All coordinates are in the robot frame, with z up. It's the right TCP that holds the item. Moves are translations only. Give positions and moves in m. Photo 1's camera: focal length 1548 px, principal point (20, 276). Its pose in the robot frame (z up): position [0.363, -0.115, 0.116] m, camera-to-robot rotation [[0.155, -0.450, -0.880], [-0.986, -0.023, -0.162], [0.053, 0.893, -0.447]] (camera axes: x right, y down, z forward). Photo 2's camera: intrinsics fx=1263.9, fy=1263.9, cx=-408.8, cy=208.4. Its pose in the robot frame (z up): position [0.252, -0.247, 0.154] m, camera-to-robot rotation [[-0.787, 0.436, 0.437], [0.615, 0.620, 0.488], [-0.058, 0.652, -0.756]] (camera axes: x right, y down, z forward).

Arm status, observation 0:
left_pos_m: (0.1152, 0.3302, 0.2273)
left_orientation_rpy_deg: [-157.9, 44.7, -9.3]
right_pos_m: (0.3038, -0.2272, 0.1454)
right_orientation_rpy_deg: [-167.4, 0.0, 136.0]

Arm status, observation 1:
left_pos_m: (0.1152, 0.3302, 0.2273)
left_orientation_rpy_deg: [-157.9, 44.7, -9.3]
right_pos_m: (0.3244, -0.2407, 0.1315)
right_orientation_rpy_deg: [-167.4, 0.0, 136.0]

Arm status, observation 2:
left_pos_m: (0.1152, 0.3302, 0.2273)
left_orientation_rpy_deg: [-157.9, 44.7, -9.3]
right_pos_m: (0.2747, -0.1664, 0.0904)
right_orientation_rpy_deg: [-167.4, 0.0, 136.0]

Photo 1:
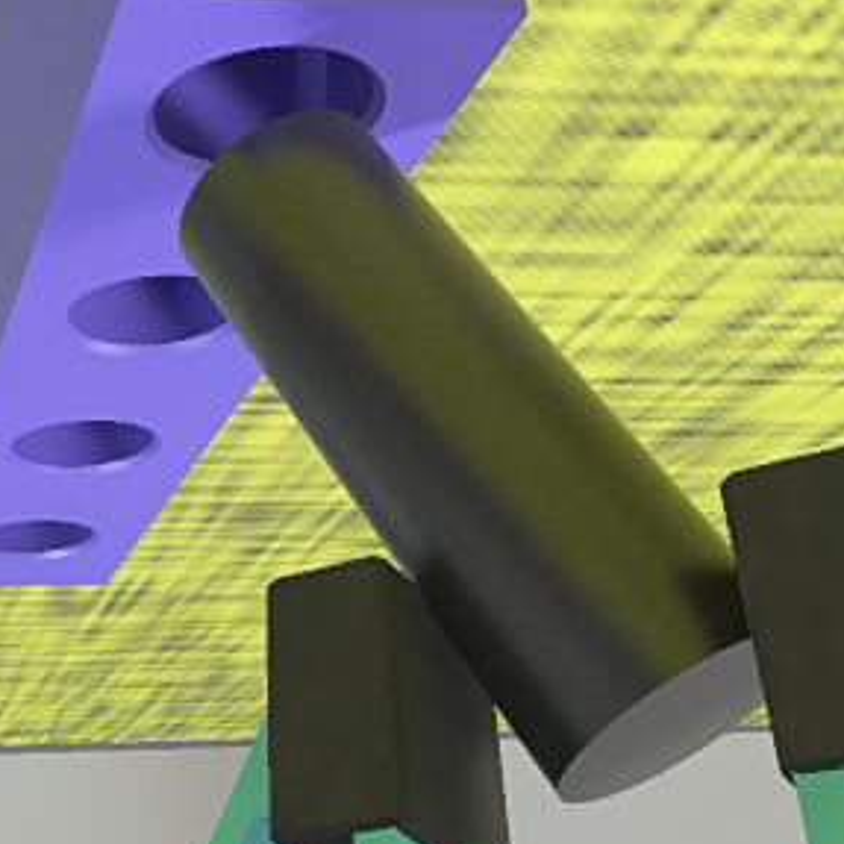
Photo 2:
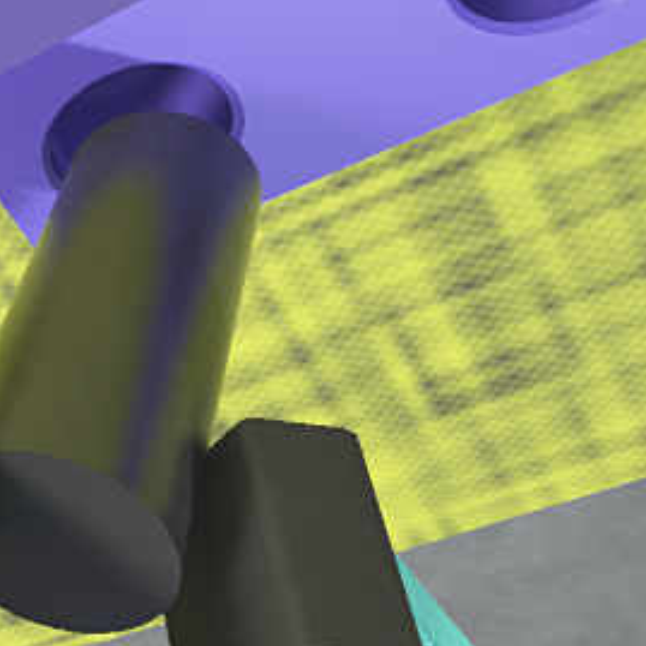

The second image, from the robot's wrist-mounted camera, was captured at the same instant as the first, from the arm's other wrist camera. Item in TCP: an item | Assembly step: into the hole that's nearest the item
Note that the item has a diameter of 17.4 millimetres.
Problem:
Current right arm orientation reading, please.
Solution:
[-167.4, 0.0, 136.0]
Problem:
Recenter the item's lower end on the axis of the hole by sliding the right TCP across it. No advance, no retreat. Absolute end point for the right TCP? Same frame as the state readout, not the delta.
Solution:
(0.2746, -0.1664, 0.0904)
